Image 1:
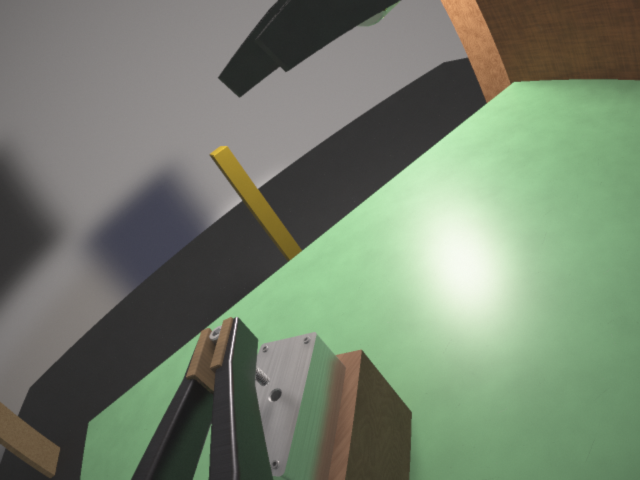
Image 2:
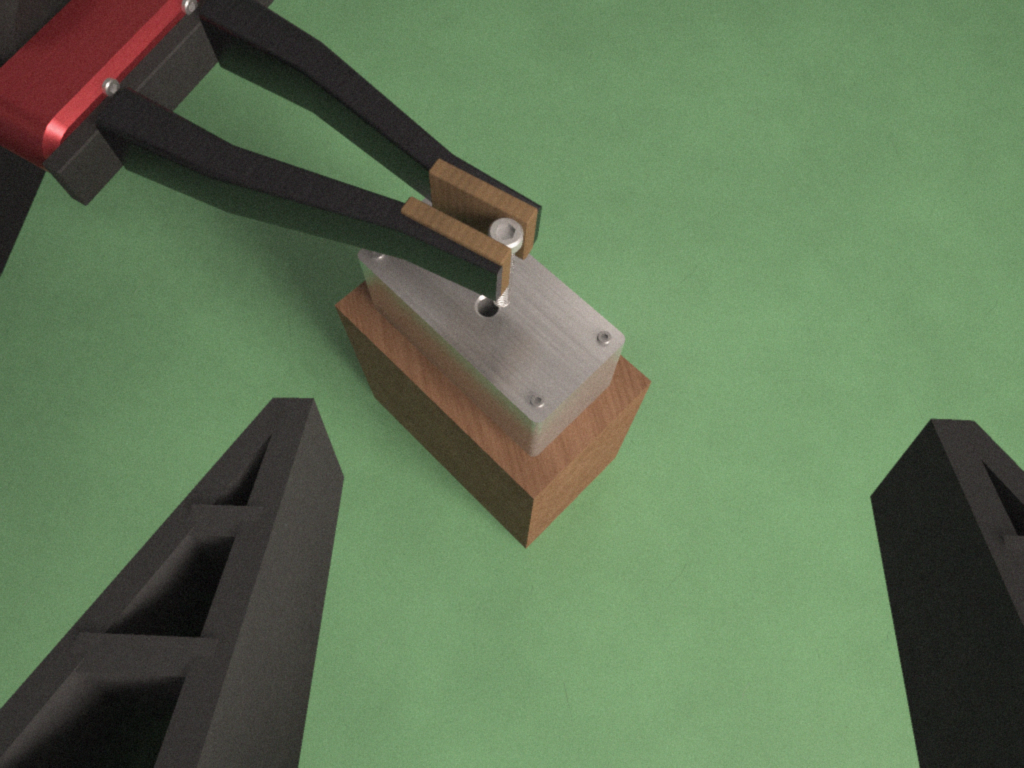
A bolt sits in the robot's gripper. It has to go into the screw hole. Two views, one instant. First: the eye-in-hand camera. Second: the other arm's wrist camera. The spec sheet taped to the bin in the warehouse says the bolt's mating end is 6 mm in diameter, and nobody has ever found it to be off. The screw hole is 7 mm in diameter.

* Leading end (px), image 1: [265, 381]
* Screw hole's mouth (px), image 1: [275, 395]
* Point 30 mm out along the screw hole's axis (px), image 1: [237, 362]
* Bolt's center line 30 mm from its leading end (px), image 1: [228, 345]
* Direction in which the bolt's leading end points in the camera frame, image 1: [0.49, 0.77, 0.40]
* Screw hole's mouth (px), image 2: [487, 306]
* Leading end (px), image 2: [501, 299]
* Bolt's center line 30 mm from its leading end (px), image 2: [504, 249]
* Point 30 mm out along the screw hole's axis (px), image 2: [486, 256]
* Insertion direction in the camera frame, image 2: [-0.01, 0.38, 0.93]
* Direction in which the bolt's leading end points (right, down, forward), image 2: [-0.04, 0.34, 0.94]
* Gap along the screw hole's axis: 7 mm
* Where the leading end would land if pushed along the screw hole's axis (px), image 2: [501, 310]
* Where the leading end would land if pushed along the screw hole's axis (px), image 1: [273, 389]
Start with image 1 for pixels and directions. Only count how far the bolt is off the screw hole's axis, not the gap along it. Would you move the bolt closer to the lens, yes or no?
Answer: Yes
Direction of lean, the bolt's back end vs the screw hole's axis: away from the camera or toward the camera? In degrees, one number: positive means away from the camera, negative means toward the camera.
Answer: 1
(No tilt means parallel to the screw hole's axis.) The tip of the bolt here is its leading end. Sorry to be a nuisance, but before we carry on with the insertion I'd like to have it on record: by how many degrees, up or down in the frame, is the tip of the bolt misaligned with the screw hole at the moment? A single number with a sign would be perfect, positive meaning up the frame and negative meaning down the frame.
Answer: -2°
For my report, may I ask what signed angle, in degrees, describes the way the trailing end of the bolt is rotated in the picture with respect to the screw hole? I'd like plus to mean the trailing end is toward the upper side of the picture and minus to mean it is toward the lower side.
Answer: +2°
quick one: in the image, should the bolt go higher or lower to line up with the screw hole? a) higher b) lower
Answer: b
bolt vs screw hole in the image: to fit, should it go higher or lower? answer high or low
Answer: low
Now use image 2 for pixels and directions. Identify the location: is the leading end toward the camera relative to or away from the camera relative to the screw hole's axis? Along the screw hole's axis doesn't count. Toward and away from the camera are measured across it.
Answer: Toward
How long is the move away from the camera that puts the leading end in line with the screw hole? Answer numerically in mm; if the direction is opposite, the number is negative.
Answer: 1
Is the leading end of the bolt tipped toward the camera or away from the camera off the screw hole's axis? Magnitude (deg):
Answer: Away, 2°
